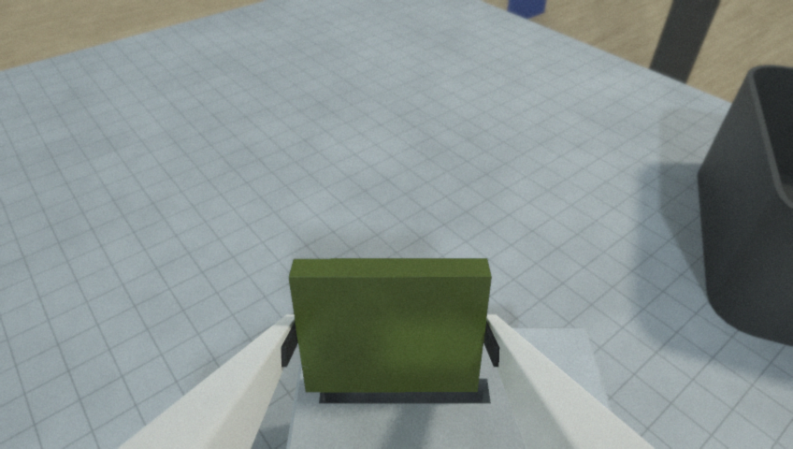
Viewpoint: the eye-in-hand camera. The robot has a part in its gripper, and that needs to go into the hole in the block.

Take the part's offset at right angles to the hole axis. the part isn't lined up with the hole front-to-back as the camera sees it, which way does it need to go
forward, toward the camera

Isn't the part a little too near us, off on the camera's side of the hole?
No

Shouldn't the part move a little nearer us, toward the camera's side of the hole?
Yes

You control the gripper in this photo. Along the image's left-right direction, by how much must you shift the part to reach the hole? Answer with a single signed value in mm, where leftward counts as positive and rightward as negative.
-3.4 mm

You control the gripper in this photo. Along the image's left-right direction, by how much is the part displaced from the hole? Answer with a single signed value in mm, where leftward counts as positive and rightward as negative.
+3.4 mm

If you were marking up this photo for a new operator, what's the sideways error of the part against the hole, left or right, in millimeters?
Left, 3.4 mm

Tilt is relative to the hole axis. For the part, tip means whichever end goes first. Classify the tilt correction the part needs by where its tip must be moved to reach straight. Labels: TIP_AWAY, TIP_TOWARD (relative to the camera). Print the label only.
TIP_AWAY
